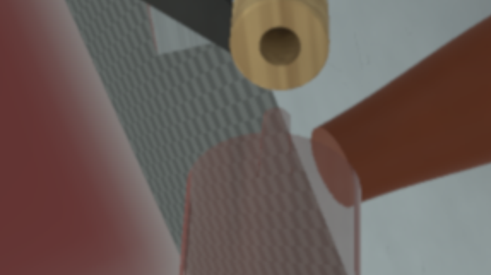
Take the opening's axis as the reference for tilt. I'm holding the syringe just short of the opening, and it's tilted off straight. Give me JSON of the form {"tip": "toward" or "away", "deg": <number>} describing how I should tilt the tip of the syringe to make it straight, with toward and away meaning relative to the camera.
{"tip": "away", "deg": 17}
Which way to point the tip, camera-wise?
Away from the camera.
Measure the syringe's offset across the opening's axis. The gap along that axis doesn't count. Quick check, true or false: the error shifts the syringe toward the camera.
False
